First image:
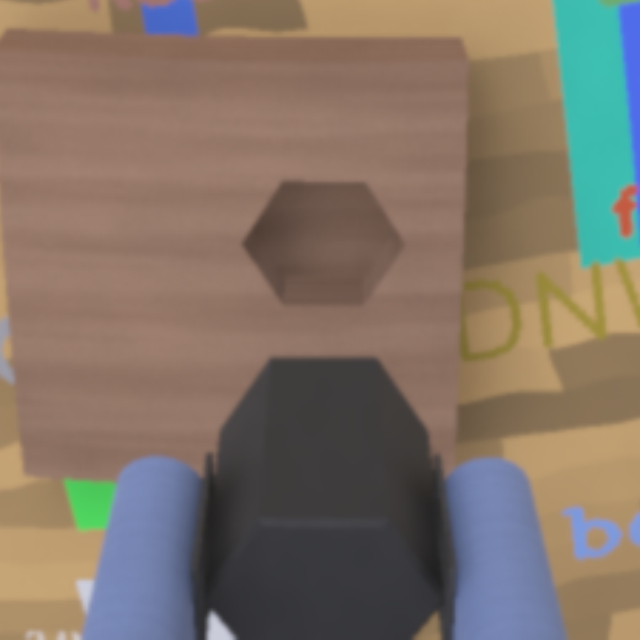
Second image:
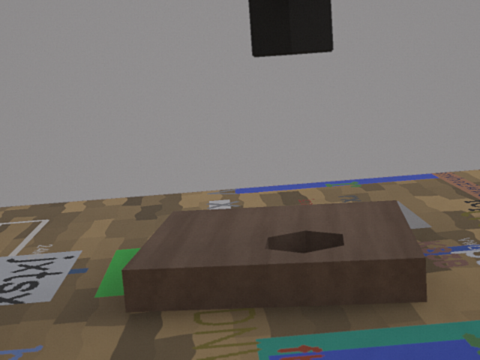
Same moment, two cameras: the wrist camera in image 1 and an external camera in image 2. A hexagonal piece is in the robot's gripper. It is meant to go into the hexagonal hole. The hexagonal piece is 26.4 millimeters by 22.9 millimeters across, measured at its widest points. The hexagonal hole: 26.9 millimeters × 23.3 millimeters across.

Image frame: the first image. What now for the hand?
It's lined up and straight, so slide it straight in.
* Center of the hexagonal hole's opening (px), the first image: (323,244)
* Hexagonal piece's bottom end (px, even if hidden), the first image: (324,428)
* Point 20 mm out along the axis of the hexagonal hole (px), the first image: (323,301)
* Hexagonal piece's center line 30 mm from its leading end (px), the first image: (323,570)
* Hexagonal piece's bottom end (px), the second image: (293,54)
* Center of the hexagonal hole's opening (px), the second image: (304,241)
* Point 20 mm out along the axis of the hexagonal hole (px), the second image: (300,176)
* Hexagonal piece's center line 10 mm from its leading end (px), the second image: (291,19)
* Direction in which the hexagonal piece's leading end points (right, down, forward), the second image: [0.07, 0.98, 0.17]
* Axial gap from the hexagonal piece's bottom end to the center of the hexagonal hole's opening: 55.8 mm
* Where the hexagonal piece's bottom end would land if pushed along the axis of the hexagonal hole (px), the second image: (304,241)
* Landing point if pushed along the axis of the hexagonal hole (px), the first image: (324,245)
